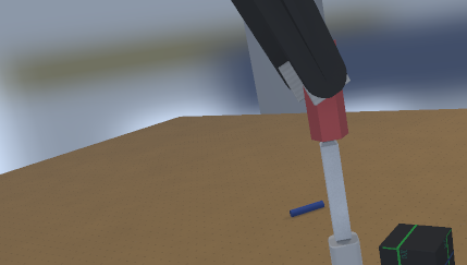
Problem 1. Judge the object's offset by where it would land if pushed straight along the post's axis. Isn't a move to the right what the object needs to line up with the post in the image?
No

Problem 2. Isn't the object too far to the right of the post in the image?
Yes
